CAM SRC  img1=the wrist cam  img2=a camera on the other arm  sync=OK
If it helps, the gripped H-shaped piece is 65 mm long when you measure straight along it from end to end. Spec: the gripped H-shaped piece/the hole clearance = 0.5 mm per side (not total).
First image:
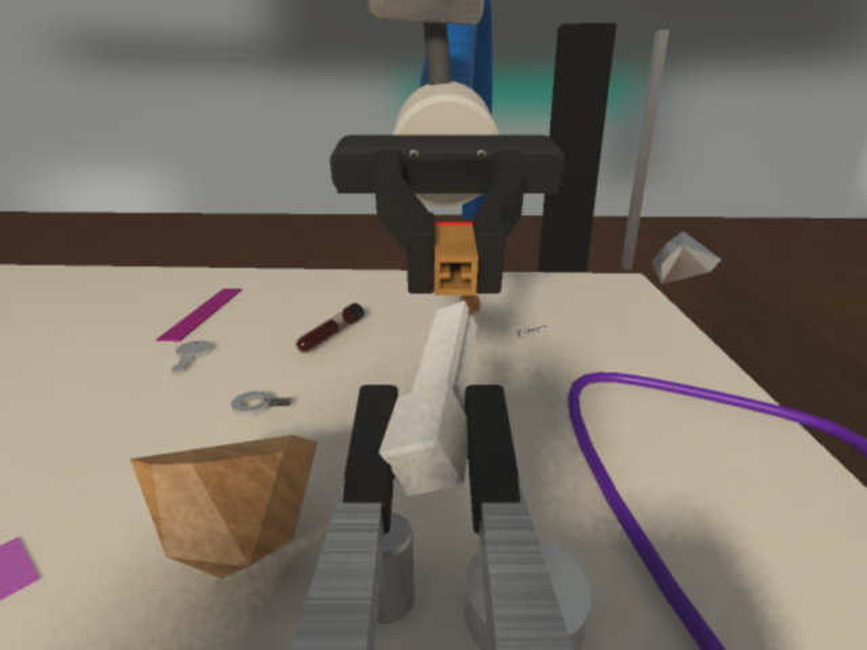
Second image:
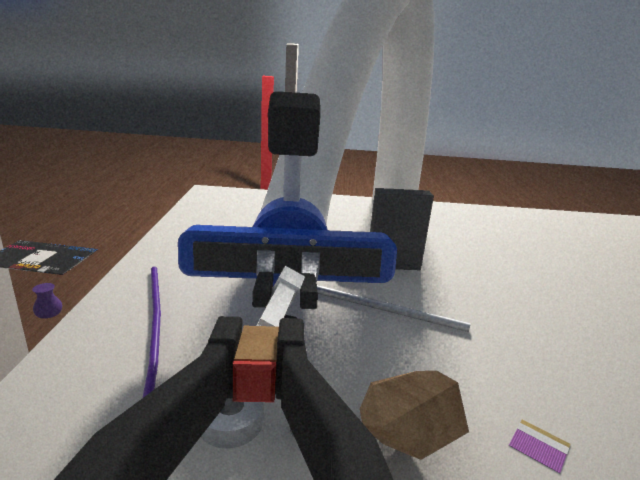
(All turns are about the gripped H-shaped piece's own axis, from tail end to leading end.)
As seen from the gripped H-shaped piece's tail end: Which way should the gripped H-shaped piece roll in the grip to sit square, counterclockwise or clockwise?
clockwise

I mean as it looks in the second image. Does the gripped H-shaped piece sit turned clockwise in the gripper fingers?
yes

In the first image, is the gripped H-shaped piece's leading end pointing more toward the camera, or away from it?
away

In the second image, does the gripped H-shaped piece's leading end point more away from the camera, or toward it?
toward
